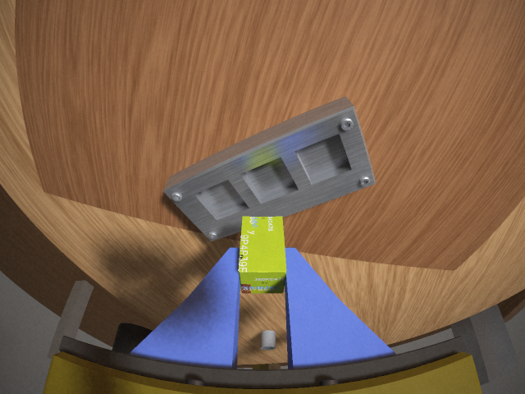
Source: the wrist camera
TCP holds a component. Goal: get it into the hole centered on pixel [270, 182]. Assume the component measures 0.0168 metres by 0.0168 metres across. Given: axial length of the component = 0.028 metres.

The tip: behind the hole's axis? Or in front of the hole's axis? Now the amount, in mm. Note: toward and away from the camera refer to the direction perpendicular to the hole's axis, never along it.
14.9 mm behind
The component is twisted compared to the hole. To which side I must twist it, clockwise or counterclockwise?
Counterclockwise
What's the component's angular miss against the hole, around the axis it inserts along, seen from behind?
27 degrees clockwise
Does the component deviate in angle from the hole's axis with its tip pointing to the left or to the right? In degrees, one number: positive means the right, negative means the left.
-1
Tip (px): (262, 229)
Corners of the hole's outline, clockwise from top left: (240, 174), (280, 157), (298, 189), (260, 203)
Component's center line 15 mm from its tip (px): (262, 256)
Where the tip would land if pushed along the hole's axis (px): (262, 206)
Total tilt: 1 degree
